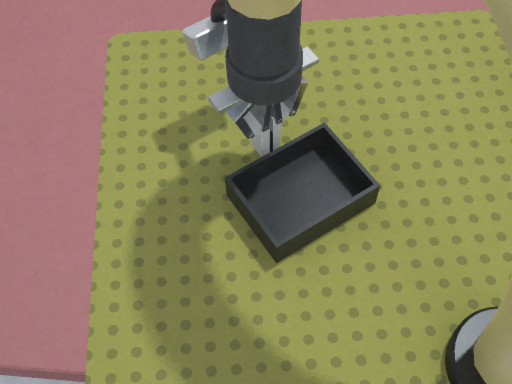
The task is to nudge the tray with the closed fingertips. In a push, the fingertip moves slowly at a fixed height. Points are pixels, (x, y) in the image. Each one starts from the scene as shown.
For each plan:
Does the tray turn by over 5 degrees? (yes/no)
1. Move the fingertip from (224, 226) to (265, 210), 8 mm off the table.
no
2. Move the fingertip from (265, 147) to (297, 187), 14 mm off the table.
no
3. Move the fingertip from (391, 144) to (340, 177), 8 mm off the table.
no
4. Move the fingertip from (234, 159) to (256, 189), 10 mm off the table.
yes
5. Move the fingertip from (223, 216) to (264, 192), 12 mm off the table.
yes
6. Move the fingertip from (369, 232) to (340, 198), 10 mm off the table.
yes
